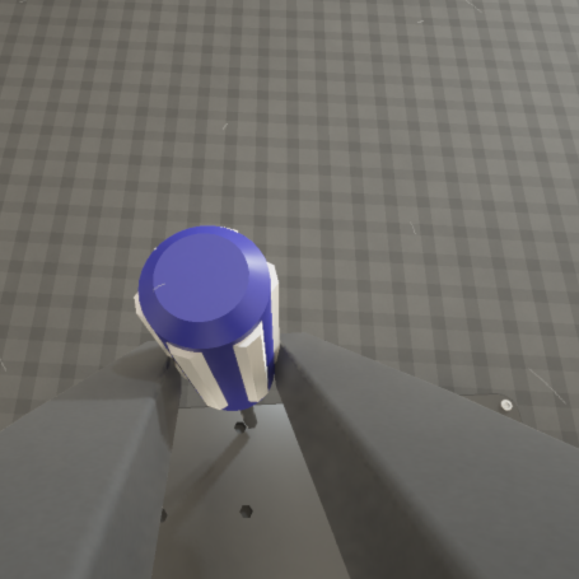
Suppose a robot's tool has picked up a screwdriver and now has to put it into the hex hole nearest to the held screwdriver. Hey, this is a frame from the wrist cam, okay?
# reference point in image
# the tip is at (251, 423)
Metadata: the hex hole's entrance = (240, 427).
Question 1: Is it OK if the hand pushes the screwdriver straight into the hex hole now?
No. Tilt the screwdriver's rear end 8.1 degrees right and 2.1 degrees up in the image, pivoting on its tip. Move the screwdriver 3.6 mm left. Then slide it straight in.
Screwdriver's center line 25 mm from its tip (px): (247, 411)
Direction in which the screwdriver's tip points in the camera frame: [0.13, 0.36, 0.92]
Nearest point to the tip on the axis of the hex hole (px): (241, 422)
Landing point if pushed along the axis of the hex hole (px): (249, 427)
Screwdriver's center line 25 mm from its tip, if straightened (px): (257, 408)
